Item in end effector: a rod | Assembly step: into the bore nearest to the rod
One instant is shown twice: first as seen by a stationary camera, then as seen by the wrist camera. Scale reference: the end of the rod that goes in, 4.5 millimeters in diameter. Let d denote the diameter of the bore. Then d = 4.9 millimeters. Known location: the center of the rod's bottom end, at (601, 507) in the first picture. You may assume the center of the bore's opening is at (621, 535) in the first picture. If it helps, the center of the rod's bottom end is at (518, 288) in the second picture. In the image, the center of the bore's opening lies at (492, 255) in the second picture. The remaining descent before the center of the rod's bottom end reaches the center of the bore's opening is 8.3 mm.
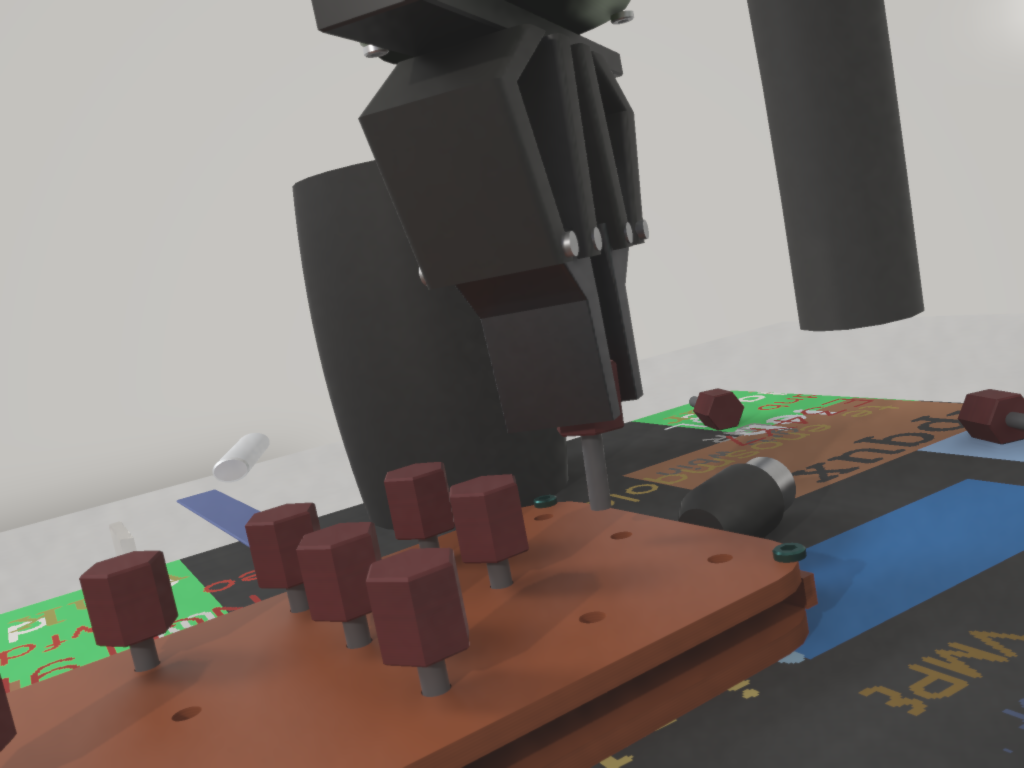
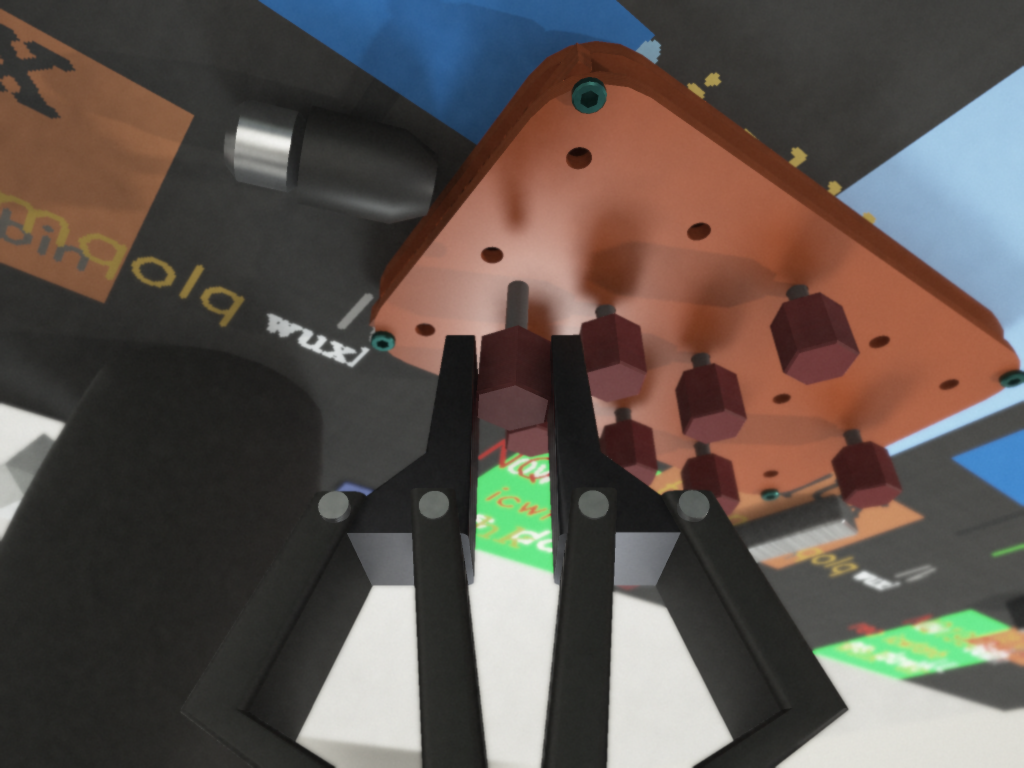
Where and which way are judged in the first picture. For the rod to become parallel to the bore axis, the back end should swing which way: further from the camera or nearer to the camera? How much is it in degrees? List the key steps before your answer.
If it were straight, the rod would be seen about 74° from end-on
It's seen about 76° from end-on
Its back end leans 76 - 74 = 2° further from the camera, so its tip points nearer to the camera
So: nearer, 2°
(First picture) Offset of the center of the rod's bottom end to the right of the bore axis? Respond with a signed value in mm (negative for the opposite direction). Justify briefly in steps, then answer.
Tip at (601, 507), bore at (621, 535)
Gap along the axis ≈ 8.3 mm
Pushed straight in, it lands at (607, 544)
Its miss has a component of 15.1 px to the left
Scale that way ≈ 4.58 px/mm
Offset = 15.1 / 4.58 = 3.3 mm
So: -3.3
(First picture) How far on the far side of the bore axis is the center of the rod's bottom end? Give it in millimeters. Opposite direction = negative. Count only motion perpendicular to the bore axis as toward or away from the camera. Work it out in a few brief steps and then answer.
The first picture: tip at (601, 507), bore at (621, 535)
The second picture: tip at (518, 288), bore at (492, 255)
Let g be the gap along the axis, d the offset away from the first picture's camera, and s the offset to the right in the first picture
s ≈ -3.3 mm
In the first picture it looks 6.4 mm out along the axis: 0.95 g + 0.31 d = 6.4
In the second picture it looks 5.7 mm across the axis (right is positive): -0.93 d - 0.36 s = 5.7
Solving: g = 8.3 mm, d = -4.9 mm
So: -4.9
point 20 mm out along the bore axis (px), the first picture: (606, 448)
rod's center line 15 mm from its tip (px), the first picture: (591, 439)
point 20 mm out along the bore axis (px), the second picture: (490, 325)
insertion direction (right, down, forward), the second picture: [0.00, -0.80, 0.60]
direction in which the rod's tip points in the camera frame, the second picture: [0.04, -0.79, 0.62]
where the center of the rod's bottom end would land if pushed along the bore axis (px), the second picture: (518, 260)
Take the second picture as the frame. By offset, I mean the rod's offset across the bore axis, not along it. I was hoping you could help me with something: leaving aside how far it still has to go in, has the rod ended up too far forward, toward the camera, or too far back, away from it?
back
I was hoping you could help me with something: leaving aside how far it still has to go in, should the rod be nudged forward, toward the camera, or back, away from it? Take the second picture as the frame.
forward
